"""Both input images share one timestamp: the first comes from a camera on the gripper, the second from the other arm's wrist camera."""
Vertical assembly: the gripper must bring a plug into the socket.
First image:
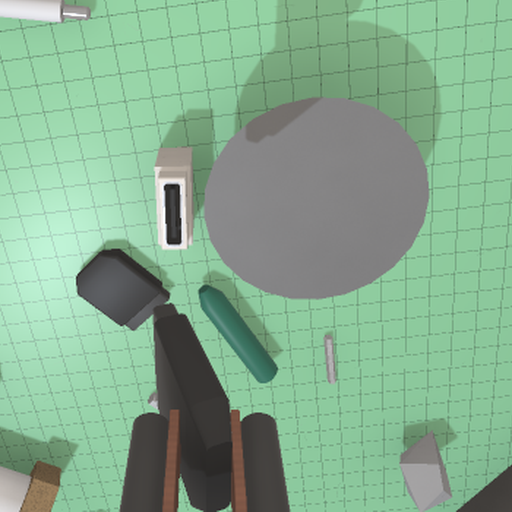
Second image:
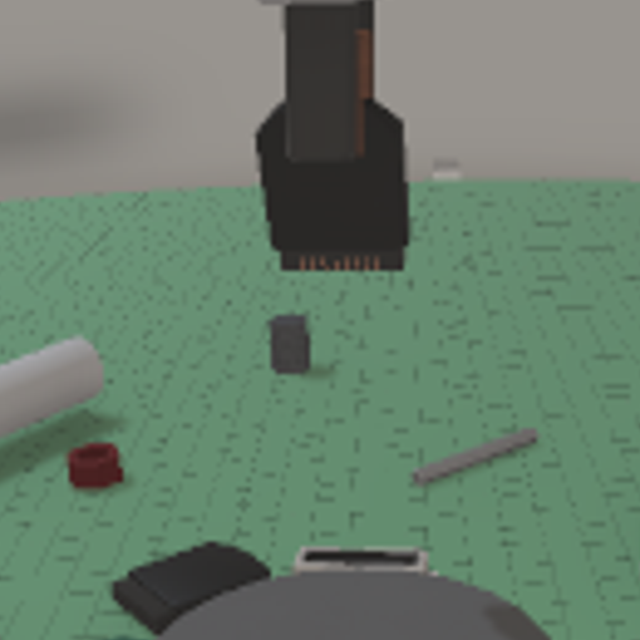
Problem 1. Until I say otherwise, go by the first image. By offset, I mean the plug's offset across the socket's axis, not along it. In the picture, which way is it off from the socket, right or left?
right
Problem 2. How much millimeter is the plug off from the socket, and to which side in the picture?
2.4 mm to the right
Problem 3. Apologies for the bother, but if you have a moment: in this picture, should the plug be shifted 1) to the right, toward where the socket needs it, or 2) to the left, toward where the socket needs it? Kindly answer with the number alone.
2
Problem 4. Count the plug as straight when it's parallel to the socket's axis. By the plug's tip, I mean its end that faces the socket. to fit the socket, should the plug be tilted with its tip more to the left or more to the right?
right
